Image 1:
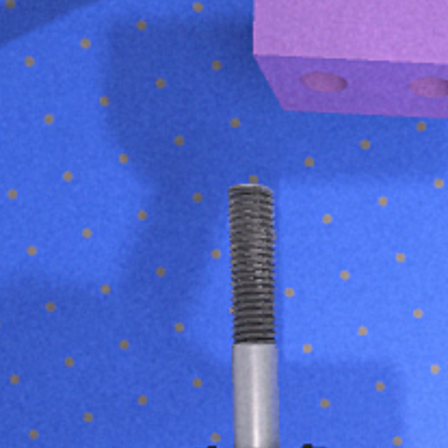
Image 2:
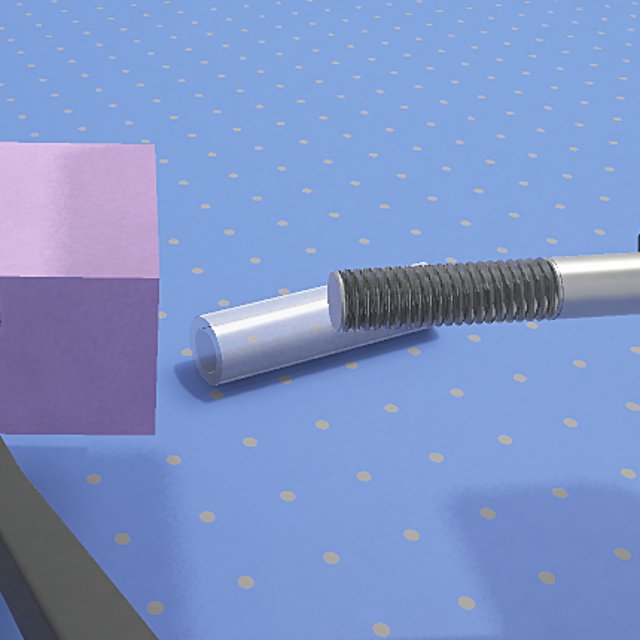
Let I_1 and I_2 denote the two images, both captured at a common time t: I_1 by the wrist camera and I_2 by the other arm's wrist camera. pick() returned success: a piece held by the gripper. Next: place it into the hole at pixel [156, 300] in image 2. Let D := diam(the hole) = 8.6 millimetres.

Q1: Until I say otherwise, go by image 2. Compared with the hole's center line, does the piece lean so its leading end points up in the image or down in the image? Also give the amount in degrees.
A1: Down, 4°
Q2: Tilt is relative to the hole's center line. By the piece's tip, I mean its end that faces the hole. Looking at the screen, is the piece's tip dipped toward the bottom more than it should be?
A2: Yes
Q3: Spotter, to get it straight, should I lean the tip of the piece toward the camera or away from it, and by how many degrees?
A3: Away from the camera, 2°
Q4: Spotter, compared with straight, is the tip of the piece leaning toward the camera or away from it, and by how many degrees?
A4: Toward the camera, 2°
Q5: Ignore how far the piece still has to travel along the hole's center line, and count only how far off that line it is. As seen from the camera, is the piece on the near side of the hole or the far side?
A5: near
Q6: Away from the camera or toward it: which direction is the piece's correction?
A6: Away from the camera.
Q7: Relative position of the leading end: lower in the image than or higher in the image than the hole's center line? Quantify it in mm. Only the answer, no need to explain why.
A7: Higher, 0.2 mm
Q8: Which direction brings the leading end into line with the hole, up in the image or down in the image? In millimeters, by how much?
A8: Down, 0.2 mm
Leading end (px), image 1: x=251, y=190
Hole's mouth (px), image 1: x=324, y=82
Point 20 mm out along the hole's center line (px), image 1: x=319, y=194
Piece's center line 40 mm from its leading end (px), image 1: x=256, y=422
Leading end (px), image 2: x=334, y=301
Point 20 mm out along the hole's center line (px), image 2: x=304, y=302
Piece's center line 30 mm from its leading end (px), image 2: x=571, y=287
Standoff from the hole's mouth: 21.5 mm
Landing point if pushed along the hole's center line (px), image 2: x=159, y=299
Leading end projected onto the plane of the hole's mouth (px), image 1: x=255, y=62
